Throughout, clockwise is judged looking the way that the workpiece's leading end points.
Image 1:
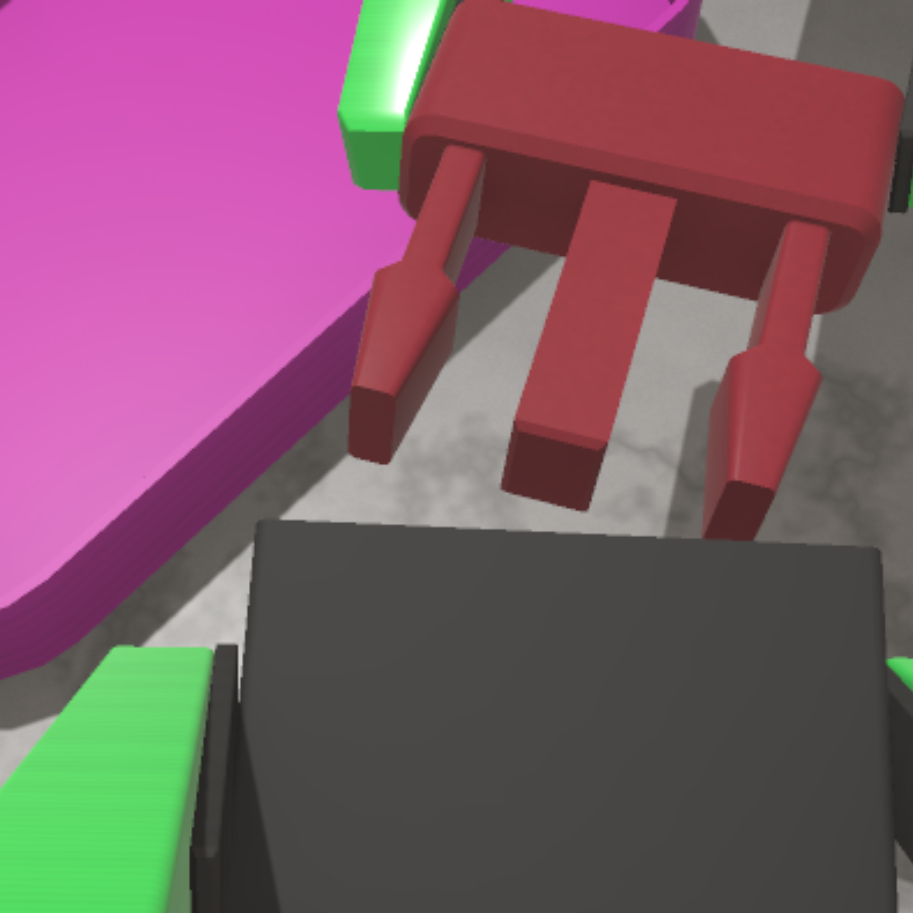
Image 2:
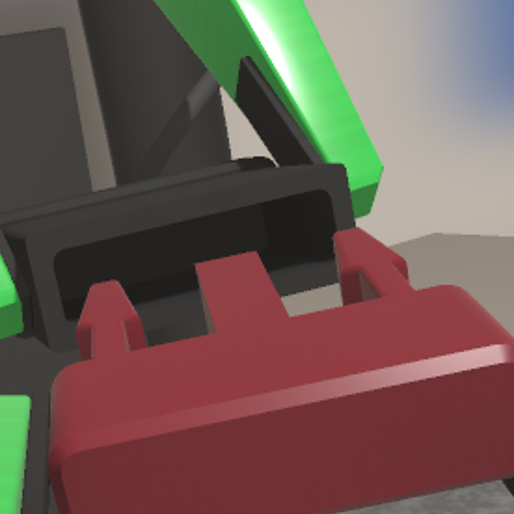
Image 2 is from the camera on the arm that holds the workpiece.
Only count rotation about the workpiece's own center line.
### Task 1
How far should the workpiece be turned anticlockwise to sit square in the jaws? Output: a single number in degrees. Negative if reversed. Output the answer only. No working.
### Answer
-13.3
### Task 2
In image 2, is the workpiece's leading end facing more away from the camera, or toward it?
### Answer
Away
